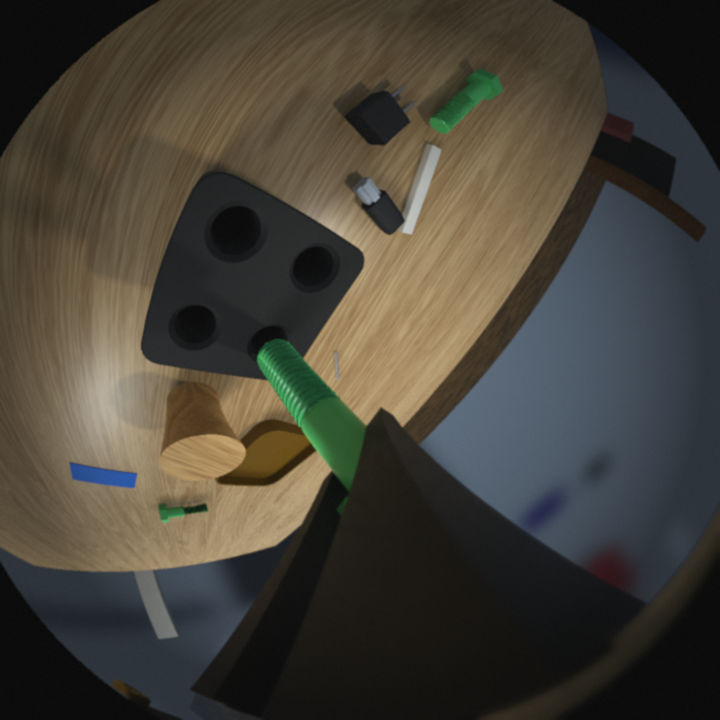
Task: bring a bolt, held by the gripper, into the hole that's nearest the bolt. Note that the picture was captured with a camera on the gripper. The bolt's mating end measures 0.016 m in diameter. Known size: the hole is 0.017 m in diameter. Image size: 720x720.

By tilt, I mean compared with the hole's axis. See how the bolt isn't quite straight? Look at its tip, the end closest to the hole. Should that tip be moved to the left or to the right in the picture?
Right
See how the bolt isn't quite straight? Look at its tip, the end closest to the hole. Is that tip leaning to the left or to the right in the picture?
Left
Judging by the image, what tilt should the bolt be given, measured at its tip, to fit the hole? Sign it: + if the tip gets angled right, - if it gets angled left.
8°
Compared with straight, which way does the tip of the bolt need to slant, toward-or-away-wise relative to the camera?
Toward the camera
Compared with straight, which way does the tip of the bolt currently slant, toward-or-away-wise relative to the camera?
Away from the camera
